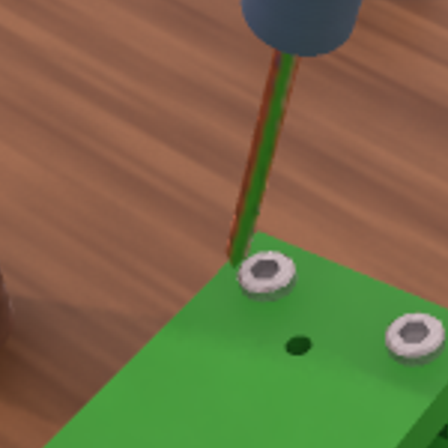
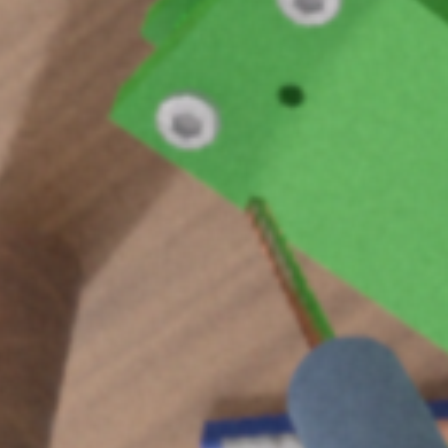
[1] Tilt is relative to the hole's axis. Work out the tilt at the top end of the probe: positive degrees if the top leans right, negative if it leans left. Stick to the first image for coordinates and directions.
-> +14°
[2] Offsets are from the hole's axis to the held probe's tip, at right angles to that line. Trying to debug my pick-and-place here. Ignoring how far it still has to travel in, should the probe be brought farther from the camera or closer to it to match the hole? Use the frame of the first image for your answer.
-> Closer
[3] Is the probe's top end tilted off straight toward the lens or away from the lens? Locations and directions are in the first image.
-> Toward the lens, 20 degrees.
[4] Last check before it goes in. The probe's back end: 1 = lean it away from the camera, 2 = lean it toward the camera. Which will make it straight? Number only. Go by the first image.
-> 1
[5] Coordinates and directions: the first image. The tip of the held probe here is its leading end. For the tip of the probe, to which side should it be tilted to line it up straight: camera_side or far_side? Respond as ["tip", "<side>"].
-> ["tip", "camera_side"]
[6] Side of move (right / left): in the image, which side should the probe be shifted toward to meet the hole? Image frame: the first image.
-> Right
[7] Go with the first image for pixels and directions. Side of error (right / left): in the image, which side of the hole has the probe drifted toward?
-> Left
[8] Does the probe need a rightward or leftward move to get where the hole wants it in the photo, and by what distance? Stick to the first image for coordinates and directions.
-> Rightward, 4.1 mm
